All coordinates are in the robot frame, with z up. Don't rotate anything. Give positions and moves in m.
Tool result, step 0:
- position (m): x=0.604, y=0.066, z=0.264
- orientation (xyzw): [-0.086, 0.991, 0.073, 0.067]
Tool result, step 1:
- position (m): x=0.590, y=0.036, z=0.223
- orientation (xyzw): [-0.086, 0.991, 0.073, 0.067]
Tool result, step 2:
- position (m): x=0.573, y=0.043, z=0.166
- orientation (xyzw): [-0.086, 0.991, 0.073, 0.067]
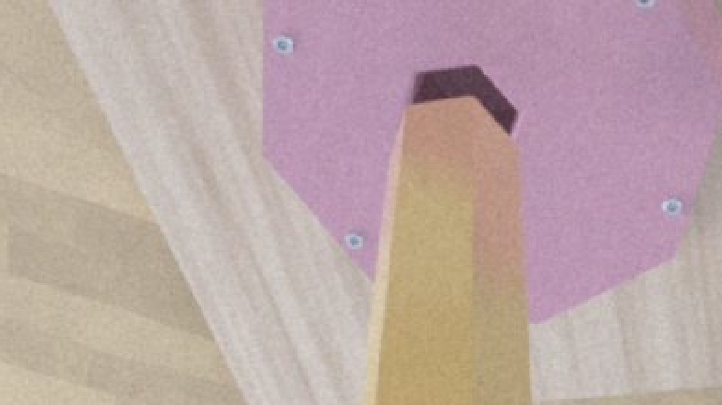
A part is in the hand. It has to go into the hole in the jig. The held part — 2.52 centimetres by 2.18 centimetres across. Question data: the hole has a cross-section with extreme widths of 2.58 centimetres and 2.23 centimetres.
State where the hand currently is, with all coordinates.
x=0.573, y=0.043, z=0.166

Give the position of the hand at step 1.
x=0.590, y=0.036, z=0.223
